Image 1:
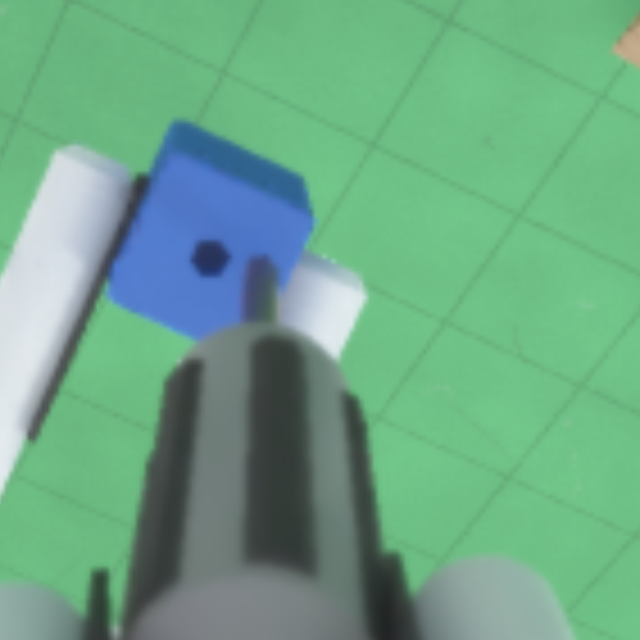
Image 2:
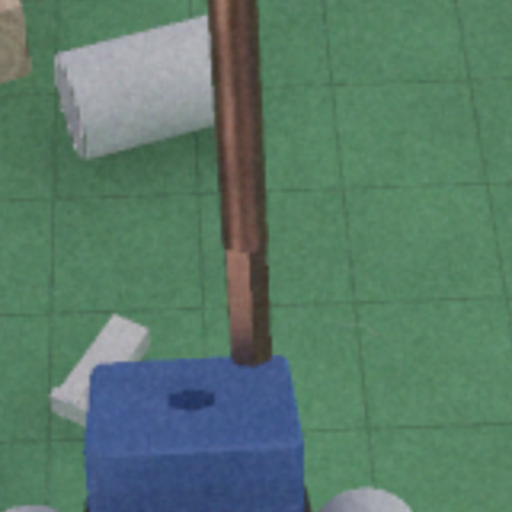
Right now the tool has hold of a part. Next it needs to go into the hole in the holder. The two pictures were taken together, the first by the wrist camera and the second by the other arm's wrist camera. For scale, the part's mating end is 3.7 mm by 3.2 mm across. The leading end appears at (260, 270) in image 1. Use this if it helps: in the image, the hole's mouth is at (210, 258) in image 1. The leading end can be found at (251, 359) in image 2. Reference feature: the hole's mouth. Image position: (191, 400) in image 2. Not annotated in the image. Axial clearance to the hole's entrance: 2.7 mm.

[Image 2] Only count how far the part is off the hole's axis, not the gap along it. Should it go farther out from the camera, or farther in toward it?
Farther in toward the camera, 2 mm.
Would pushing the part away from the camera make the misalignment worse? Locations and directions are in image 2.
Yes
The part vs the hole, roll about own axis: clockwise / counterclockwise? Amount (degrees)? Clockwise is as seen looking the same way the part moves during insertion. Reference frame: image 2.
Hard to tell from this view: probably between 10.0 degrees clockwise and 21.0 degrees counterclockwise. I'd look again from closer, or from another side.
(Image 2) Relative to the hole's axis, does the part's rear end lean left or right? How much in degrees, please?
Left, 1.2 degrees
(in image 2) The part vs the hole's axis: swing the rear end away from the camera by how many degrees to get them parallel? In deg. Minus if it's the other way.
1.5
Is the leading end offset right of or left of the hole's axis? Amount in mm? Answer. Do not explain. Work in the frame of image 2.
Right, 5 mm
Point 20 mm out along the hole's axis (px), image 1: (211, 300)
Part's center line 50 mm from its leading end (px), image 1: (257, 404)
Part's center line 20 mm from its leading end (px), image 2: (238, 117)
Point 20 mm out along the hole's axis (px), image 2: (178, 158)
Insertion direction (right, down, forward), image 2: [0.04, 0.87, 0.49]
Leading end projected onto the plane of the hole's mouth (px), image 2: (252, 389)
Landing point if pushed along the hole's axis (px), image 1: (259, 265)
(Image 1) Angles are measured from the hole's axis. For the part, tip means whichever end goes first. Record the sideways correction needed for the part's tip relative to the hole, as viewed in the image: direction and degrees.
Left, 1.7°
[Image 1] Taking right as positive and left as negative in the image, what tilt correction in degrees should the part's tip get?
-1.7°
